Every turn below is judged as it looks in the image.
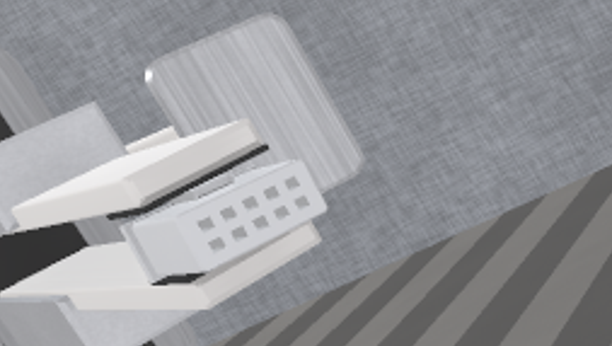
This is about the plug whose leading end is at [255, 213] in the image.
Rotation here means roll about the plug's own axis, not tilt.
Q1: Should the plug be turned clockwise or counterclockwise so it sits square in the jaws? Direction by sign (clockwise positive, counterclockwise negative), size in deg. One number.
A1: -3
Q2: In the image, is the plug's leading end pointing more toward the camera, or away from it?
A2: Toward
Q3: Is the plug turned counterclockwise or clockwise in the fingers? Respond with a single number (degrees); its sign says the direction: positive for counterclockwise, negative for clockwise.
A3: -3
